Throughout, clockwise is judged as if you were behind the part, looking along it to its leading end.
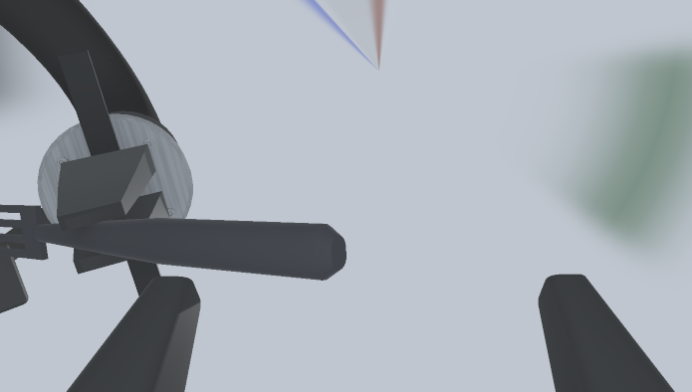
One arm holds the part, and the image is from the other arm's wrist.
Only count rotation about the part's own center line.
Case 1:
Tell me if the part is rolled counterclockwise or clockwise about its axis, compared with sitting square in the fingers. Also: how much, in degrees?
counterclockwise, 11°
